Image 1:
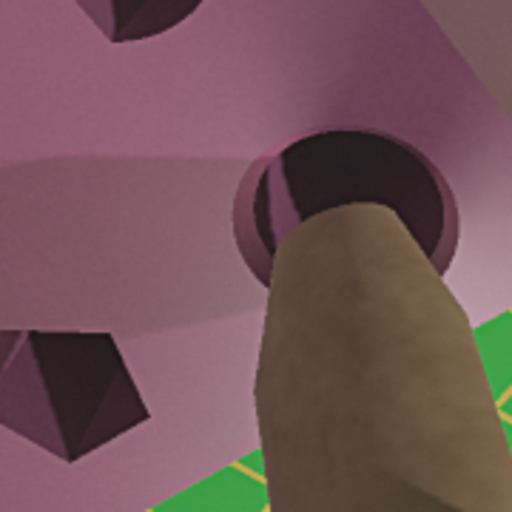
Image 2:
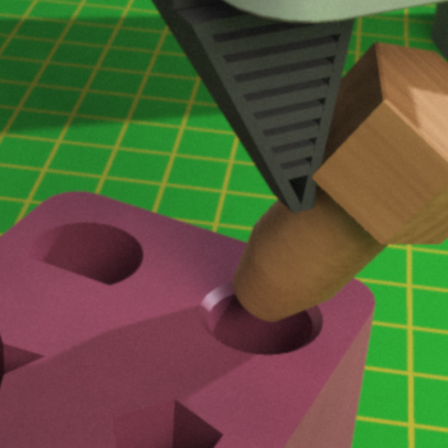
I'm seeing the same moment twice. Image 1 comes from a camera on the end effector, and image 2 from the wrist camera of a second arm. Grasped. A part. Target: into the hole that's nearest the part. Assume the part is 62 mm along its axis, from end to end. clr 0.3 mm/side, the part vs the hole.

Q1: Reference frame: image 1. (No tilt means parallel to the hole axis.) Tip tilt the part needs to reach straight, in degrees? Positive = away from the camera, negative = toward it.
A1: +18°

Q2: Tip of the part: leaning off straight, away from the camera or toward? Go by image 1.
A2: Toward

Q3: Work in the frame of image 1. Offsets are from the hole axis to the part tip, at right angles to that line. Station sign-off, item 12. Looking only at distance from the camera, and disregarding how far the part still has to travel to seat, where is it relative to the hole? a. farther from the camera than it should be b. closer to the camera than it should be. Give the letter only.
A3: b

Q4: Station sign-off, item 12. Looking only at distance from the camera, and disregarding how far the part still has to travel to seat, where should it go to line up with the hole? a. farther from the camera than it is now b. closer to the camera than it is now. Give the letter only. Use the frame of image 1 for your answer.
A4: a

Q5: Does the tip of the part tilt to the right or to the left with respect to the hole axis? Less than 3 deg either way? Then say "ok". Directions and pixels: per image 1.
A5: Left

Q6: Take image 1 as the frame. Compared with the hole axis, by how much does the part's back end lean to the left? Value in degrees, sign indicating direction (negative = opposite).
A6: -26

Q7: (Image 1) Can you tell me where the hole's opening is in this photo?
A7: (346, 224)

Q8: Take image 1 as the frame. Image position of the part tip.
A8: (338, 241)

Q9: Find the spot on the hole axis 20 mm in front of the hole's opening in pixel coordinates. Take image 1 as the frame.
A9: (309, 357)

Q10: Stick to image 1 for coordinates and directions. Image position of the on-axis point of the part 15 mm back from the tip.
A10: (368, 373)

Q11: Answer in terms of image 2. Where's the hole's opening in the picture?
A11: (261, 315)

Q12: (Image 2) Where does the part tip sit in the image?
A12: (259, 294)

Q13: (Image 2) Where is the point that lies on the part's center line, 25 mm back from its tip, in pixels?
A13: (328, 225)

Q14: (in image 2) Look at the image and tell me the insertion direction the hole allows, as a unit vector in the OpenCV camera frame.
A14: [-0.05, 0.84, 0.54]

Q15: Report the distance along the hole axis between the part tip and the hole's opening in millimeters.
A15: 4.7 mm

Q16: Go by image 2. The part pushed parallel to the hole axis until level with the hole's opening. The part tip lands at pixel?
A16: (257, 311)

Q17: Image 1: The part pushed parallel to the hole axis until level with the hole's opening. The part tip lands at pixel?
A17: (345, 214)
